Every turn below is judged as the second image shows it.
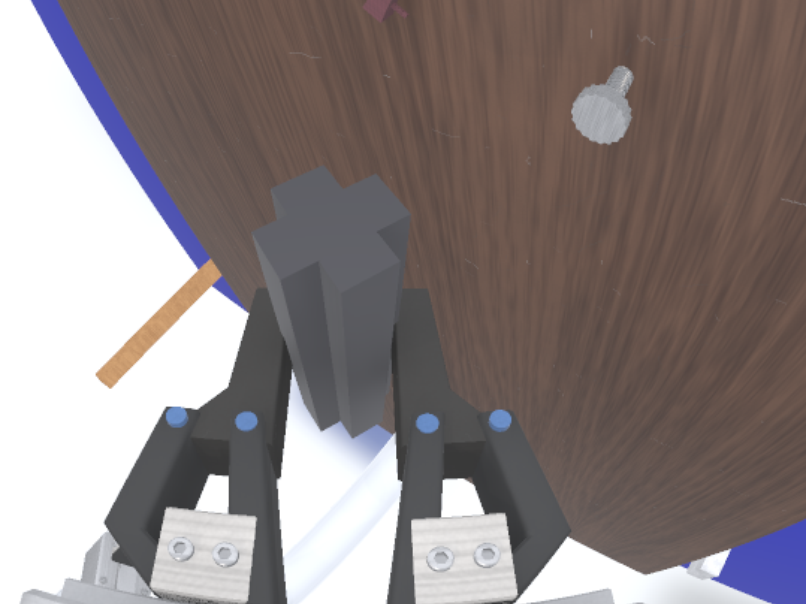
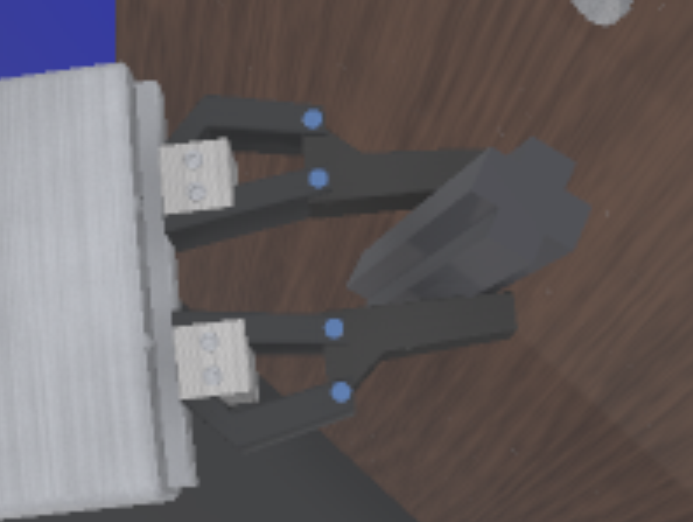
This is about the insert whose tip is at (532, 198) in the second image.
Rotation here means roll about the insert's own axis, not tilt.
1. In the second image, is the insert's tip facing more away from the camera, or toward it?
Toward
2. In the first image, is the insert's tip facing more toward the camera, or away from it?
Away
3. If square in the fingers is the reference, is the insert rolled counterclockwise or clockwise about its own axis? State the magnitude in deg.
Clockwise, 32 deg
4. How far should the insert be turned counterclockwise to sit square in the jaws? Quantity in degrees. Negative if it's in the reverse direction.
+32
